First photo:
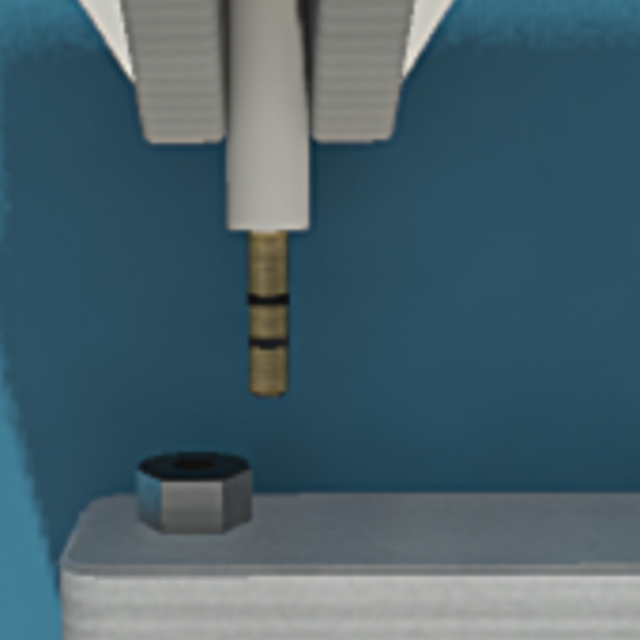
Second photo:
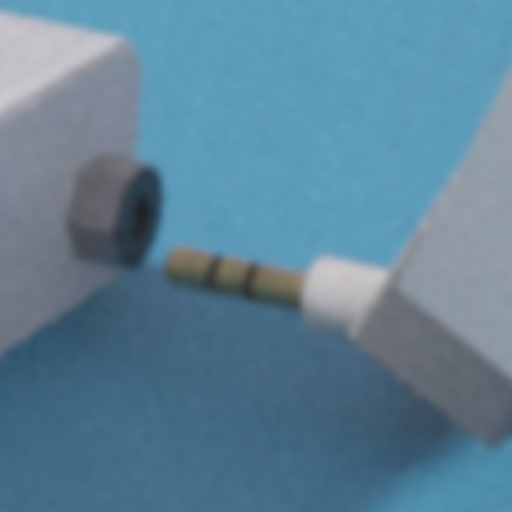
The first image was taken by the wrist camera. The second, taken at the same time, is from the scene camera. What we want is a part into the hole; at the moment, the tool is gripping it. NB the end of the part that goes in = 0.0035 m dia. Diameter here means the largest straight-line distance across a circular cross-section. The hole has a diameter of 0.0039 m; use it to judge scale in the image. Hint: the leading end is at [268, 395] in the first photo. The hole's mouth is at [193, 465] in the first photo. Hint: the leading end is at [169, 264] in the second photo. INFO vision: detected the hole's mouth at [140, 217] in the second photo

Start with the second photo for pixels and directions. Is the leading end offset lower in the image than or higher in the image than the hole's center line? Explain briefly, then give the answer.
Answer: Leading end at [169, 264], hole at [140, 217]
Gap along the axis ≈ 5.8 mm
Pushed straight in, it lands at [108, 250]
Its miss has a component of 39.7 px down in the image
Scale that way ≈ 11.35 px/mm
Offset = 39.7 / 11.35 = 3.5 mm
Final answer: Lower

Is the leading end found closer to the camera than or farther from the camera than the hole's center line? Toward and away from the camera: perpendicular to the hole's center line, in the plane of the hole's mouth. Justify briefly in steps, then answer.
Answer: The second photo: leading end at [169, 264], hole at [140, 217]
The first photo: leading end at [268, 395], hole at [193, 465]
Let g be the gap along the axis, d the offset away from the second photo's camera, and s the offset downward in the second photo
s ≈ 3.5 mm
In the second photo it looks 3.2 mm out along the axis: 0.92 g + 0.38 d = 3.2
In the first photo it looks 6.5 mm across the axis (right is positive): -0.91 d + 0.41 s = 6.5
Solving: g = 5.8 mm, d = -5.6 mm
Final answer: Closer

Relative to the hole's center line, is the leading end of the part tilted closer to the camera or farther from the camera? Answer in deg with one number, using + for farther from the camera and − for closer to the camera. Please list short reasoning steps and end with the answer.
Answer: If it were straight, the part would be seen about 68° from end-on
It's seen about 68° from end-on
Its back end leans 68 - 68 = 0°
Final answer: 0
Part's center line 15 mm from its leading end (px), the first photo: [268, 214]
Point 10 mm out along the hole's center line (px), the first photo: [191, 348]
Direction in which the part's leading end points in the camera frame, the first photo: [0.01, 0.96, 0.29]
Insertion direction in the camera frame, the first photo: [0.01, 0.96, 0.29]
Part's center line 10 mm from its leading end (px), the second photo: [275, 286]
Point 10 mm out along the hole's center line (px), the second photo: [245, 239]
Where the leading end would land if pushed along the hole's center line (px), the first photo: [269, 461]

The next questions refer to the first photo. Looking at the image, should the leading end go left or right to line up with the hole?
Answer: Left

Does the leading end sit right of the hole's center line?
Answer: Yes
